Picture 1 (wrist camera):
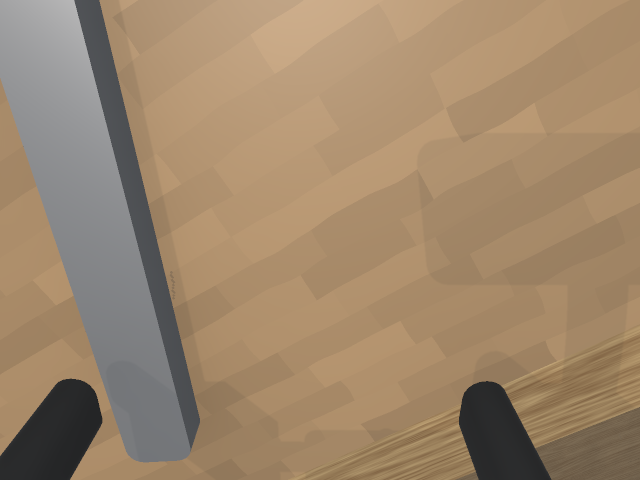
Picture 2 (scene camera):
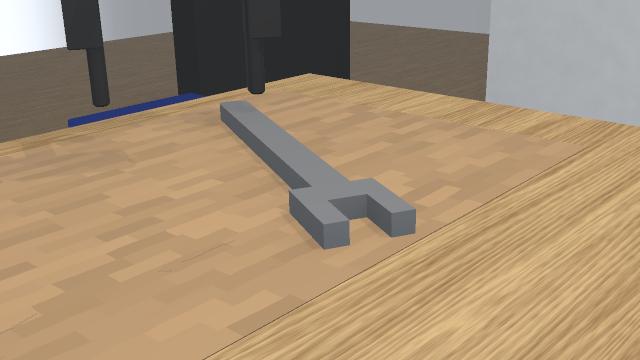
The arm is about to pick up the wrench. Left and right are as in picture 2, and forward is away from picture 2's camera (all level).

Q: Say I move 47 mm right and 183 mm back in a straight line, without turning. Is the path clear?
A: Yes.
